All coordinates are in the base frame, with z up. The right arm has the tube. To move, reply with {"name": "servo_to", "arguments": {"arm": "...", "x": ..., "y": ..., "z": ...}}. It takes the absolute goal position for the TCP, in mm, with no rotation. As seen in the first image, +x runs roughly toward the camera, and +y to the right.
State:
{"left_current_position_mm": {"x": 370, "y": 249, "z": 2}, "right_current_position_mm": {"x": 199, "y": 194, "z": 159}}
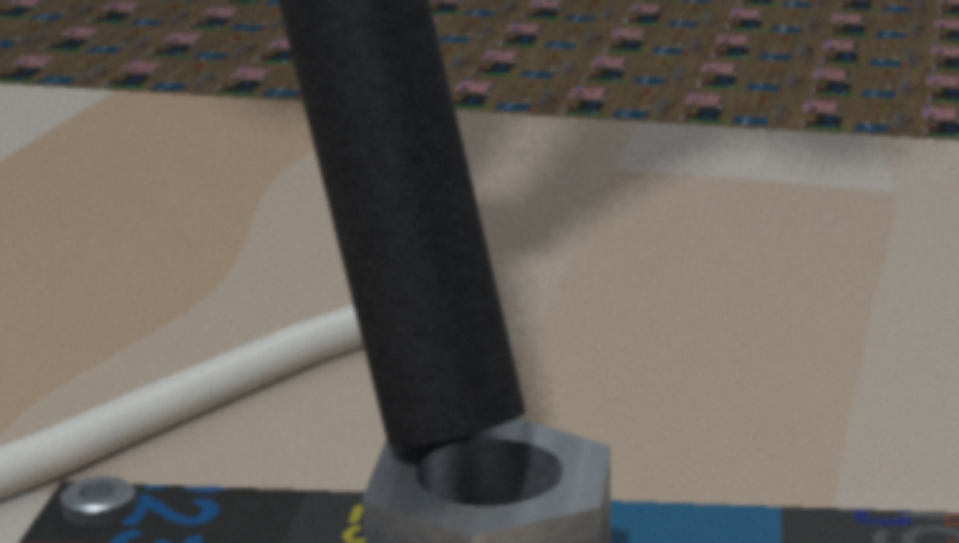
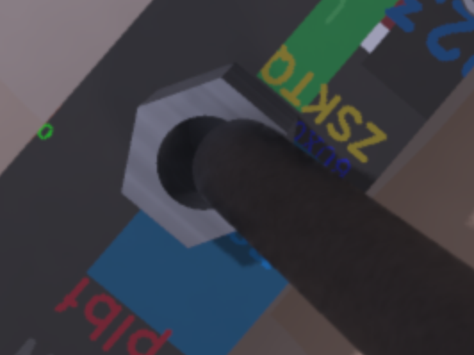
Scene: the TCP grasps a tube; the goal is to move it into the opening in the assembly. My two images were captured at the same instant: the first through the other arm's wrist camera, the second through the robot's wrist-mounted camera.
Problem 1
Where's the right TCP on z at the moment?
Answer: 159 mm
